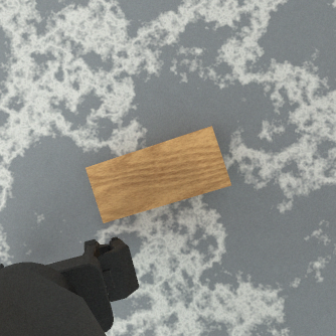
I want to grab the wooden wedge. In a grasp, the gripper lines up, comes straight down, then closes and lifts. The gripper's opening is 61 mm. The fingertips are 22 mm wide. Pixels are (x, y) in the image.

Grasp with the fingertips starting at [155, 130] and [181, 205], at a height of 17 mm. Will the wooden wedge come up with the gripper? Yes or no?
Yes
